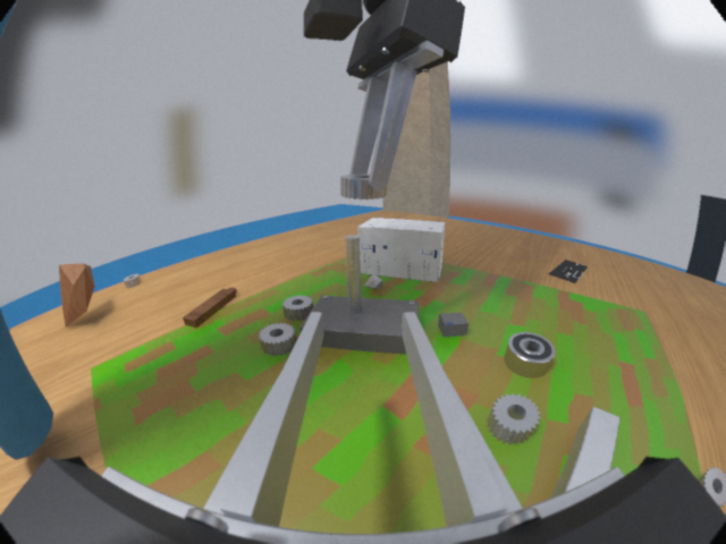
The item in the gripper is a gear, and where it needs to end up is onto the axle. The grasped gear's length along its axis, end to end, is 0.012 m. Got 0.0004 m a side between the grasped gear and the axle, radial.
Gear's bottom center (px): (363, 194)
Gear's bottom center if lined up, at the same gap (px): (350, 193)
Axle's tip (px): (352, 236)
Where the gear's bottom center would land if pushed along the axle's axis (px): (364, 242)
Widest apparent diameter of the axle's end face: 15 px
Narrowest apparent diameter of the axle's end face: 4 px
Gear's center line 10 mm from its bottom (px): (363, 179)

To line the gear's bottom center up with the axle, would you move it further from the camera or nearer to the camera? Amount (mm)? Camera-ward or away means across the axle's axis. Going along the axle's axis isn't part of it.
Hard to tell from this view: probably between 8.0 mm further and 23.0 mm further. A closer look or another angle would help.
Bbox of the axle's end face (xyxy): [345, 234, 359, 238]

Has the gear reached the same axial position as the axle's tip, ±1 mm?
No

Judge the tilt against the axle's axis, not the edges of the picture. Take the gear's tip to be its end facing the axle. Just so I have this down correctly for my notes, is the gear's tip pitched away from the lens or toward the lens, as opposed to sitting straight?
Away

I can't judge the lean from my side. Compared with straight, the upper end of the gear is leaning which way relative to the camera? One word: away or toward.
toward

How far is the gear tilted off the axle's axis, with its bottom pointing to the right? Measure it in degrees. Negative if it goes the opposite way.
-2
